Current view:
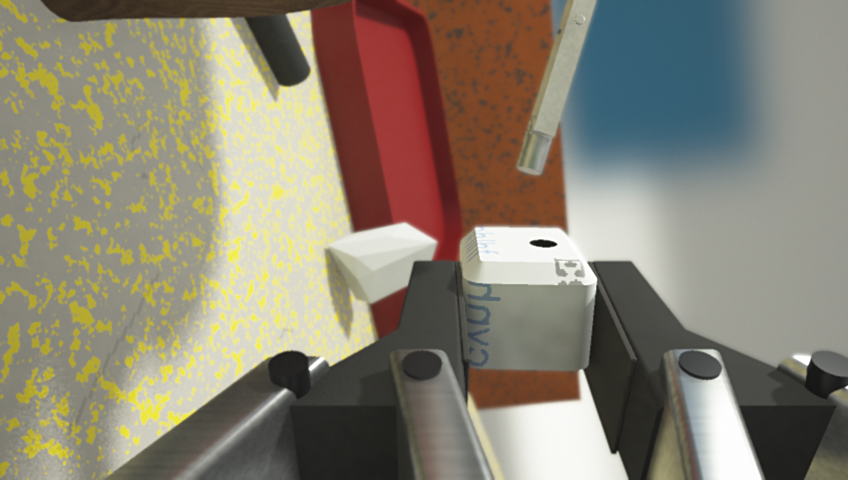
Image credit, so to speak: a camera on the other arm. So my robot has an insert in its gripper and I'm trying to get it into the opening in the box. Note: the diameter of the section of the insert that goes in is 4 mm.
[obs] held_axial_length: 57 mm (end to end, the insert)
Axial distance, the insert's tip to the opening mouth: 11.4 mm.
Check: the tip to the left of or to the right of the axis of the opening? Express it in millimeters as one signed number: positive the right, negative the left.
-2.9
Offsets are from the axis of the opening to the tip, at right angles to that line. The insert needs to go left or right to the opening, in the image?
Right
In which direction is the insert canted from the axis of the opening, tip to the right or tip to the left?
Left
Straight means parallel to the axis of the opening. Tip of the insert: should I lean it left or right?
Right.
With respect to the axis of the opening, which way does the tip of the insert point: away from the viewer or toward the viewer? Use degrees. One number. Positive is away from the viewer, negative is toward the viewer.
-24
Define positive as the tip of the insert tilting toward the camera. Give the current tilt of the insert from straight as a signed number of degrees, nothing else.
24
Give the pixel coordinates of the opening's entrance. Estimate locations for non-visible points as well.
[543, 243]
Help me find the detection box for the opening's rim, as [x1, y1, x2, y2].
[529, 239, 557, 247]
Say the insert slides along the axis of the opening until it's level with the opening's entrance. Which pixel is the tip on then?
[524, 242]
